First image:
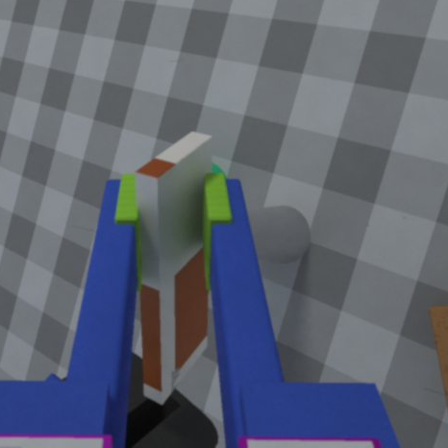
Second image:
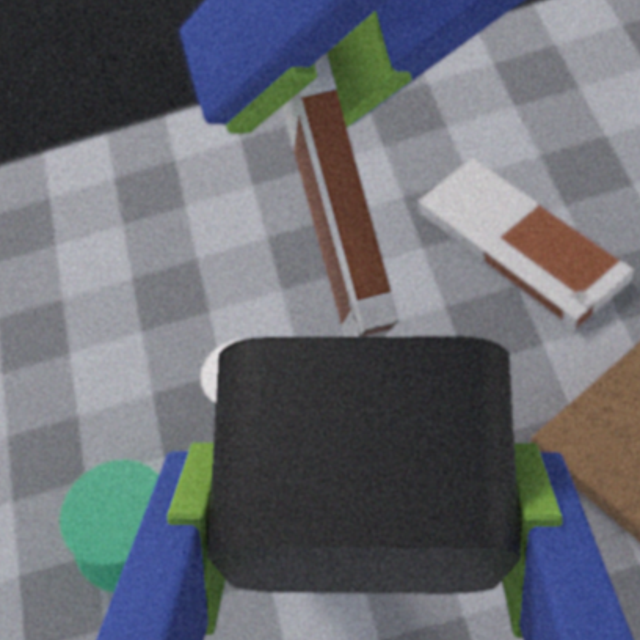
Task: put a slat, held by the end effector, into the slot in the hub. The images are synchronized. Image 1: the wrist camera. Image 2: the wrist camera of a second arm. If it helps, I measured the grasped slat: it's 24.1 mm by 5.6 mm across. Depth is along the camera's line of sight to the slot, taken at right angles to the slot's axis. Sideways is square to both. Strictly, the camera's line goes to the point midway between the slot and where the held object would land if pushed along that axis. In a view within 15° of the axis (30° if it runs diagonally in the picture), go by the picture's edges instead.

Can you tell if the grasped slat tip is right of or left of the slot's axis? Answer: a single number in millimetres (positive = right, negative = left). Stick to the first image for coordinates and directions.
1.7

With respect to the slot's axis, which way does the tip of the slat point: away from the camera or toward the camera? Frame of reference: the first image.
away

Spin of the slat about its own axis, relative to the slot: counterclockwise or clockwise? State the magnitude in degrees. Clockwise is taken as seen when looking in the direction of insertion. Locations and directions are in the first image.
5° counterclockwise

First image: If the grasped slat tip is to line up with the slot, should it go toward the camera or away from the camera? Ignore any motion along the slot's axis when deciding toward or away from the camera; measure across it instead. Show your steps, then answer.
The first image: tip at [176, 370], slot at [145, 417]
The second image: tip at [372, 337], slot at [377, 389]
Let g be the gap along the axis, d the offset away from the first image's camera, and s the offset to the right in the first image
s ≈ 1.7 mm
In the first image it looks 14.6 mm out along the axis: 0.73 g + 0.69 d = 14.6
In the second image it looks 8.5 mm out along the axis: 0.94 g - 0.33 d - 0.11 s = 8.5
Solving: g = 12.2 mm, d = 8.3 mm
So: toward

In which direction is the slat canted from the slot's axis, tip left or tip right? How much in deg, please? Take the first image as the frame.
19° right

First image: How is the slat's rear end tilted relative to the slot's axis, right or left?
left

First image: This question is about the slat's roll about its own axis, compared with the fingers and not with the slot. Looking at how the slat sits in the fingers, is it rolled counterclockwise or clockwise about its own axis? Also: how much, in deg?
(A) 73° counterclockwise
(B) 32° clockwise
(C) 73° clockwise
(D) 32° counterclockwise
B
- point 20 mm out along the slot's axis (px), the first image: [172, 363]
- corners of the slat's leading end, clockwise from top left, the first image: [189, 339], [206, 347], [162, 405], [144, 395]
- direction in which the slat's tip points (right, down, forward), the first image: [0.02, 0.89, 0.46]
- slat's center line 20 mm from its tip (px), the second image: [340, 221]
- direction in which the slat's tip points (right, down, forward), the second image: [0.26, 0.96, -0.04]
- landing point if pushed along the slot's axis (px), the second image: [372, 407]
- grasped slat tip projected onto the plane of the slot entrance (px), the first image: [160, 401]

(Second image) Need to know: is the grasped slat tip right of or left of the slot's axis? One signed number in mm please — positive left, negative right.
0.9
